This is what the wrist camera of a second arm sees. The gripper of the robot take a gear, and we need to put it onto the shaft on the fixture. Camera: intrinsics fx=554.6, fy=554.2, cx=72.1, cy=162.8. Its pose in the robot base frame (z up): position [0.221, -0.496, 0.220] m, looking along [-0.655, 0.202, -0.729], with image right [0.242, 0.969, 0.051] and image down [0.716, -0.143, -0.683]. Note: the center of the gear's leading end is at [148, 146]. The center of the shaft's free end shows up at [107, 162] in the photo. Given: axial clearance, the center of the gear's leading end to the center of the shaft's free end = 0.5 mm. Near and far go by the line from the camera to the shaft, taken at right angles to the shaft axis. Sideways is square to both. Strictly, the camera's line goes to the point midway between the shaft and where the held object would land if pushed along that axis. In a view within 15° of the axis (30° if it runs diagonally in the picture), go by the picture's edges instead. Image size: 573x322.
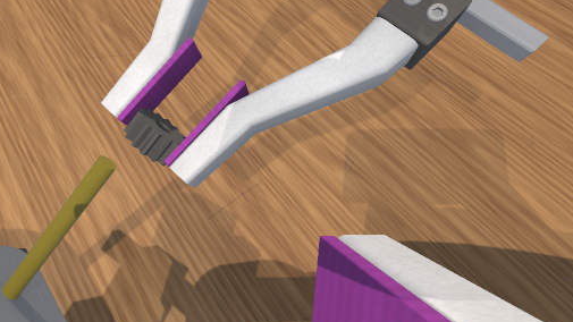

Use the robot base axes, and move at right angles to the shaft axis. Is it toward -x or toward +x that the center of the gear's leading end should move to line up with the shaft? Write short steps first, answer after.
Move to the right ≈ -7.5 mm, along [0.67, 0.67, -0.32]
Move further from the camera ≈ -32.6 mm, along [-0.73, 0.53, -0.43]
x: -7.5 × 0.67 + -32.6 × -0.73 = 18.8 mm
So: +x
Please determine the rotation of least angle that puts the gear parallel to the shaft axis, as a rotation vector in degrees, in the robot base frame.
[0, 0, 0]
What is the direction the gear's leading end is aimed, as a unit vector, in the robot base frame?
[0.12, -0.52, -0.84]
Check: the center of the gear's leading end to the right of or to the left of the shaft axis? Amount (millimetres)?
Right, 7.5 mm
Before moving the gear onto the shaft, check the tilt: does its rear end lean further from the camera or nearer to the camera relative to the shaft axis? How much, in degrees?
0°
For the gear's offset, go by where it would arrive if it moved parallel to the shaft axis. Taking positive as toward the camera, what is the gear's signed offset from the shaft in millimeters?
-32.6 mm
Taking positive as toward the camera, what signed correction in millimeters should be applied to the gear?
+32.6 mm
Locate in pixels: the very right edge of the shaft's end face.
[116, 168]
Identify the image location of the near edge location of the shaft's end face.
[104, 165]
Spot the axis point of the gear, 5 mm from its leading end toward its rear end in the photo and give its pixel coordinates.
[156, 136]
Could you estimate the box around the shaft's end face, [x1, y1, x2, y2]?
[98, 155, 116, 169]
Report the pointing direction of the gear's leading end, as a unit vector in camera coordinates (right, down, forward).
[-0.52, 0.73, 0.43]
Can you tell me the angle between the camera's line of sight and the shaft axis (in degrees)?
66°
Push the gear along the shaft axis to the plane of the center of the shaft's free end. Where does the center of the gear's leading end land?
[147, 147]
